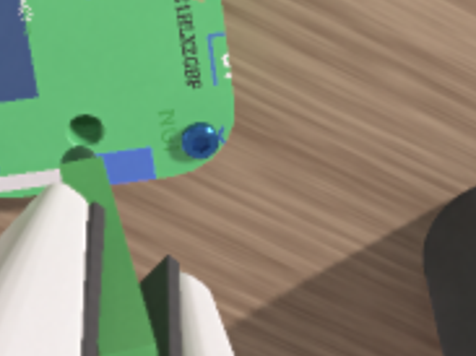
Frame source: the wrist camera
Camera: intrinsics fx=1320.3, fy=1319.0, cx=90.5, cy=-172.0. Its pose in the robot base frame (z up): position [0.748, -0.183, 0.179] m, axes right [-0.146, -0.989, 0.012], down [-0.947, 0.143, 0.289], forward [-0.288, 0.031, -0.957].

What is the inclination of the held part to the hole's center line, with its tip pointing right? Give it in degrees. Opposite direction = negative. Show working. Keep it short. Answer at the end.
Tip at x=78, y=161
30 mm back along its center line: x=112, y=297
If it were straight, that would be at x=79, y=304
The difference has a component of 33.2 px right
At about 8.99 px/mm, that's 33.2 / 8.99 = 3.7 mm
Its back end leans asin(3.7 / 30) = 7° that way, so its tip points left
Answer: -7
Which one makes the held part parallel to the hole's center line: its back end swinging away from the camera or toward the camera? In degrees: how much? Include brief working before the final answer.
Tip at x=78, y=161
30 mm back along its center line: x=112, y=297
If it were straight, that would be at x=79, y=304
The difference has a component of 5.1 px toward the camera
At about 7.67 px/mm, that's 5.1 / 7.67 = 0.7 mm
Its back end leans asin(0.7 / 30) = 1° that way, so its tip points away from the camera
Answer: away, 1°
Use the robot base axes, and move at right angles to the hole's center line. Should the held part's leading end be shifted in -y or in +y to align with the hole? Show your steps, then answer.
Move right ≈ 1.0 mm, along [-0.14, -0.99, 0.00]
Move away from the camera ≈ 1.6 mm, along [-0.99, 0.14, 0.00]
y: 1.0 × -0.99 + 1.6 × 0.14 = -0.8 mm
Answer: -y
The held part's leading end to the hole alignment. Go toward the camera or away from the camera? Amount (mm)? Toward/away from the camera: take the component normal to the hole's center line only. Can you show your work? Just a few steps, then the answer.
Tip at x=78, y=161, hole at x=85, y=131
Gap along the axis ≈ 10.5 mm
Pushed straight in, it lands at x=78, y=121
Its miss has a component of 10.2 px toward the camera
Scale that way ≈ 6.33 px/mm
Offset = 10.2 / 6.33 = 1.6 mm
Answer: away, 1.6 mm
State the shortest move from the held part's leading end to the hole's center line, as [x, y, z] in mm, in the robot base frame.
[-1.7, -0.8, 0.0]
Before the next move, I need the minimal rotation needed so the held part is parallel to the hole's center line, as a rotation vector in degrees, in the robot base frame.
[-7, 0, 0]
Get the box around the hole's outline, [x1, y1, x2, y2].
[67, 115, 103, 147]
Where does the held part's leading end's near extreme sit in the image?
x=78, y=145
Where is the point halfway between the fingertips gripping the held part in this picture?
x=106, y=261
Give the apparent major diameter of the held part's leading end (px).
36 px
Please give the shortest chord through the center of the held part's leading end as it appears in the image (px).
32 px
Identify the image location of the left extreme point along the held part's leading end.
x=60, y=162
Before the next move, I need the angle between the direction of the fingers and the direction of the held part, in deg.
10°
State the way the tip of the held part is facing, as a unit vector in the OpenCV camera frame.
[-0.13, -0.26, 0.95]
